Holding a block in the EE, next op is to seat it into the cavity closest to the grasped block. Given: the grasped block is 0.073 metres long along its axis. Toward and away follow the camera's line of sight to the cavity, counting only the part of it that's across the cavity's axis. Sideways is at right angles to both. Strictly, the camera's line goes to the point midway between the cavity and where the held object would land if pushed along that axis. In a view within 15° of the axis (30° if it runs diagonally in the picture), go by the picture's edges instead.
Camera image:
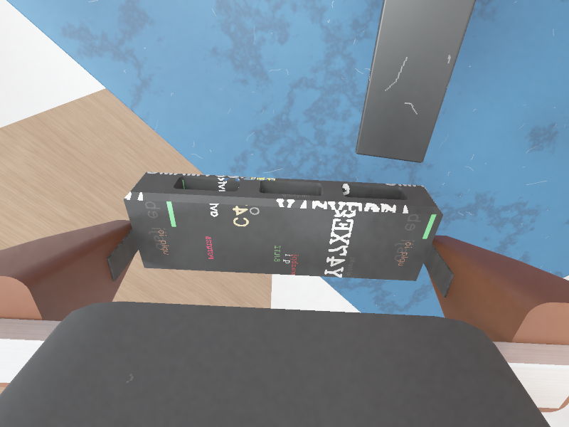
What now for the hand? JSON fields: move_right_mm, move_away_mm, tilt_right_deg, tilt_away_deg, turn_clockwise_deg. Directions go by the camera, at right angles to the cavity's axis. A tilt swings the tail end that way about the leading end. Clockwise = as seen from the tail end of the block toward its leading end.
{"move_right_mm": -1.5, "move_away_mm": 3.4, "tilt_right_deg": 0, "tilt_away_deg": 0, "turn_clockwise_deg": -13}
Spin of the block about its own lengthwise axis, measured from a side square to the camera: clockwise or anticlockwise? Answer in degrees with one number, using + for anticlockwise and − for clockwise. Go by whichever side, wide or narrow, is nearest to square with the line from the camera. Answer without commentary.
7
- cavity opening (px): (373, 191)
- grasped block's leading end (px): (388, 154)
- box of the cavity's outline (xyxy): [340, 183, 409, 200]
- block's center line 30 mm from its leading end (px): (417, 38)
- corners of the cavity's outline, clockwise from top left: (340, 183), (401, 186), (409, 200), (344, 197)
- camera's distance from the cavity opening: 10.8 cm
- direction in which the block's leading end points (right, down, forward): [-0.04, 0.82, 0.58]
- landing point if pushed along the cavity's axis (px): (377, 197)
